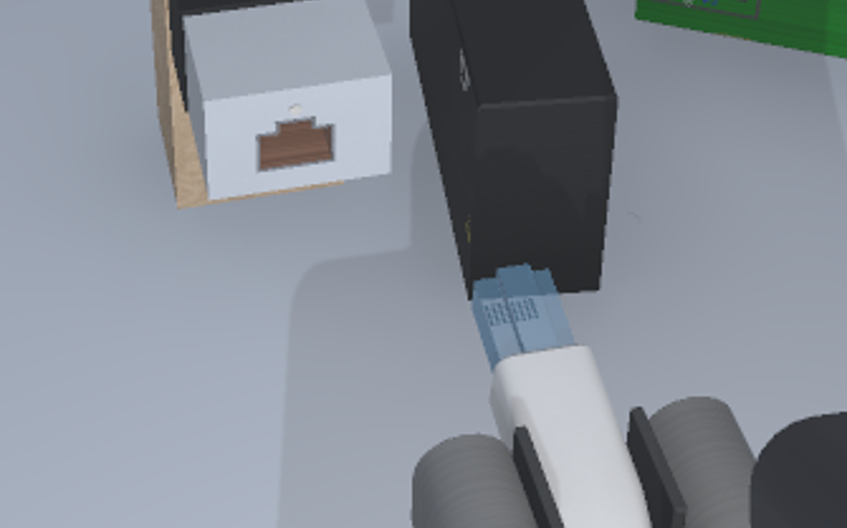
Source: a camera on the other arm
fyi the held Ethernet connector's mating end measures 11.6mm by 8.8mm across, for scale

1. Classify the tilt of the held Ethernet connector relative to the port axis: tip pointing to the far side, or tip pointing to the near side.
Near side

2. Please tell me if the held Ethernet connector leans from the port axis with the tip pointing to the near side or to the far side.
Near side

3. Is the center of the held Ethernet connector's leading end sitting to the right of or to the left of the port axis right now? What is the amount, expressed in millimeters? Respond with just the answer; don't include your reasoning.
Right, 25 mm

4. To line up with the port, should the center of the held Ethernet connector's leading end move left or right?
Left
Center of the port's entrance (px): x=296, y=147
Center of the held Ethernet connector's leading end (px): x=509, y=286
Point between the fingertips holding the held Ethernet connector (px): x=572, y=469
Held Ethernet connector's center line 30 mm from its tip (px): x=570, y=466
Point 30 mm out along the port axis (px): x=334, y=278
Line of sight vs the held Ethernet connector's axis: 58.4°
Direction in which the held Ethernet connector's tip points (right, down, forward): [-0.19, -0.64, 0.74]
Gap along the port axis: 42 mm
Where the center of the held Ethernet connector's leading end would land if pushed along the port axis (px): x=437, y=102
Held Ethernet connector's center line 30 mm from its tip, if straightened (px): x=572, y=447
